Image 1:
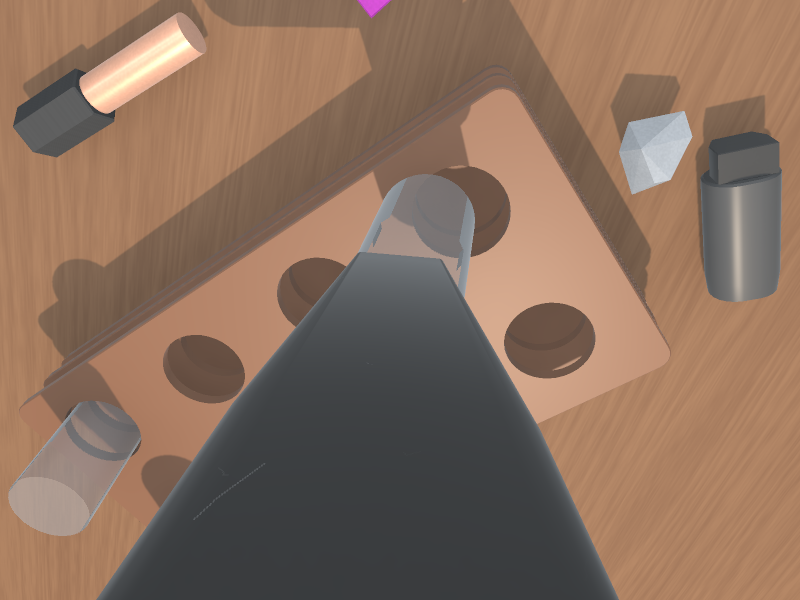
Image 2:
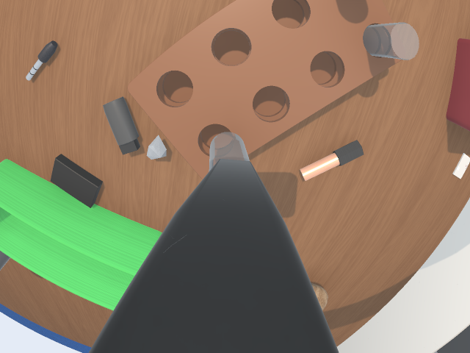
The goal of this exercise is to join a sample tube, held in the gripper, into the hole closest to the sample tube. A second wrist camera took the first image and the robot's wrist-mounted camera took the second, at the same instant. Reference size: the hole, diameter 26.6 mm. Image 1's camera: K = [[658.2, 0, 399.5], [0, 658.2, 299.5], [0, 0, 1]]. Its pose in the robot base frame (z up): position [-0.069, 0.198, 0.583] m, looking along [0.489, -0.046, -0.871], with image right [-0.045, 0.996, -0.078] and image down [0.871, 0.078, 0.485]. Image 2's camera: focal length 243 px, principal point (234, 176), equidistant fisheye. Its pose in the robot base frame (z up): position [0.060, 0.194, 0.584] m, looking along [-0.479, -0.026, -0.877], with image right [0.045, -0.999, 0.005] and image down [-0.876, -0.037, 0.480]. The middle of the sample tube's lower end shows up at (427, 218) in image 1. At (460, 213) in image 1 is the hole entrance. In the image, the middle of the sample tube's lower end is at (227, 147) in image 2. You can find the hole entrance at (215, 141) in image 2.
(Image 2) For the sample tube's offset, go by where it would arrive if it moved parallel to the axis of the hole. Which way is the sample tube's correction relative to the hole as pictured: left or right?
Left
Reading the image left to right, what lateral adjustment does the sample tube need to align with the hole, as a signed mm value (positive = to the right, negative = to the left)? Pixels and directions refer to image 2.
-8.8 mm
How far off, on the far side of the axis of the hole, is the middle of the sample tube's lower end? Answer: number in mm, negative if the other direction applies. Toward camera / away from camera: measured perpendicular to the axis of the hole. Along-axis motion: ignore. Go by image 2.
0.6
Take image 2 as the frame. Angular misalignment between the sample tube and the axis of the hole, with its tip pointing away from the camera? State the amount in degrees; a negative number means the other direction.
1
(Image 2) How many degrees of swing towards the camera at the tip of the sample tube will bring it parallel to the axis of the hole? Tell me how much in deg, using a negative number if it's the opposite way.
1
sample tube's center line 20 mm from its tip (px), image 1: (417, 251)
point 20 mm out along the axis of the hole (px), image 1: (461, 244)
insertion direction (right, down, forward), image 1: [0.08, -0.49, 0.87]
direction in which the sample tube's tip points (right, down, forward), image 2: [-0.08, -0.47, 0.88]
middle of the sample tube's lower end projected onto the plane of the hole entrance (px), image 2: (227, 143)
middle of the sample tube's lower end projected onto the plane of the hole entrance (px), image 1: (428, 206)
